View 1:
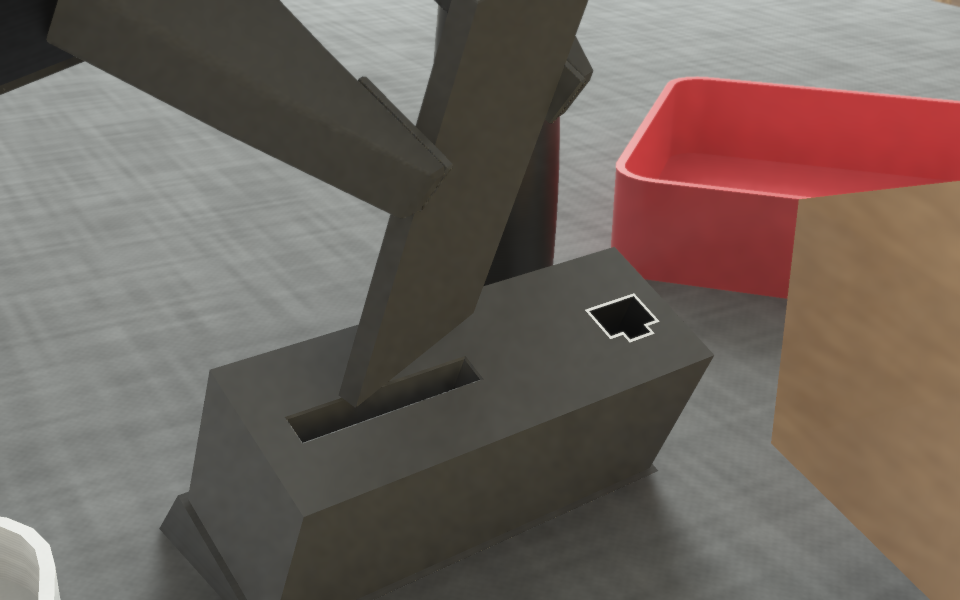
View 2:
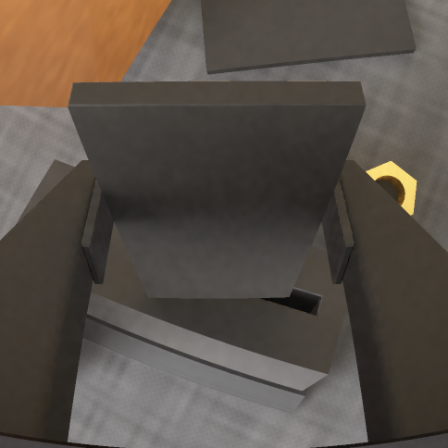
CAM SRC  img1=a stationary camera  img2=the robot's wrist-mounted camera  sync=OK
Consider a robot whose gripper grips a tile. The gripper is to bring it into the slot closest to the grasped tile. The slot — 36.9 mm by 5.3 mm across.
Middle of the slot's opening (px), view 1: [388, 397]
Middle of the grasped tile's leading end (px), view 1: [409, 352]
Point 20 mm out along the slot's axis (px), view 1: [413, 318]
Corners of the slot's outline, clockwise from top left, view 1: [287, 418], [464, 357], [480, 378], [302, 441]
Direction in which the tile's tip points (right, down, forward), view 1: [-0.27, 0.71, 0.65]
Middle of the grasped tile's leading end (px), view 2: [218, 291]
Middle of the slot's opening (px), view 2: [251, 284]
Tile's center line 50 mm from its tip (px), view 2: [217, 202]
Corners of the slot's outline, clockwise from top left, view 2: [189, 253], [321, 296], [316, 315], [181, 271]
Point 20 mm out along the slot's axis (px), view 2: [259, 257]
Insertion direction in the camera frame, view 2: [-0.02, 0.61, 0.79]
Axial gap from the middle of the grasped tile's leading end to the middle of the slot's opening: 2.9 mm
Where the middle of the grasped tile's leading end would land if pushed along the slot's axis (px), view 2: [218, 295]
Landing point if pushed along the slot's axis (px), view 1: [405, 363]
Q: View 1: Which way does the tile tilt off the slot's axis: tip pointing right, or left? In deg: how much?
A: 0°
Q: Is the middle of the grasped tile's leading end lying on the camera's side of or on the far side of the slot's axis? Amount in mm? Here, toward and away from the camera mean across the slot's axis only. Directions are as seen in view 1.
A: Far side, 9.0 mm
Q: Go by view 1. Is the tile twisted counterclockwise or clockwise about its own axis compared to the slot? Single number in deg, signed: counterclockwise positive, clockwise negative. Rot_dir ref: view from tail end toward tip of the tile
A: 20
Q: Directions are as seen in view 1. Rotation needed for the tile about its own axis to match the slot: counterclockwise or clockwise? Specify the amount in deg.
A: Clockwise, 20°
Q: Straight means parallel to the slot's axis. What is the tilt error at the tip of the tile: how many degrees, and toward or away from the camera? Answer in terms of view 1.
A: 2° toward the camera
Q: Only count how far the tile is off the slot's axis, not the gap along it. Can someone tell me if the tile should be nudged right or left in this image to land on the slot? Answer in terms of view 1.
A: It should be nudged left.
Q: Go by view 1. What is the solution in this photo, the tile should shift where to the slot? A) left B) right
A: A
